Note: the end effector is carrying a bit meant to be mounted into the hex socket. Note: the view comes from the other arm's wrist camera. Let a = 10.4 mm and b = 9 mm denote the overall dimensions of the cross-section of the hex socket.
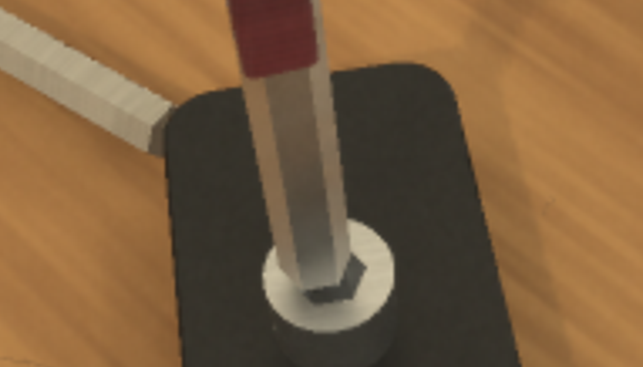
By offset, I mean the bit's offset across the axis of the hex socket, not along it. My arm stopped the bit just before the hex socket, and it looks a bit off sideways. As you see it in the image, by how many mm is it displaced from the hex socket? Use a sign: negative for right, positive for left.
+2 mm
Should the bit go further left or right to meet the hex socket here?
right
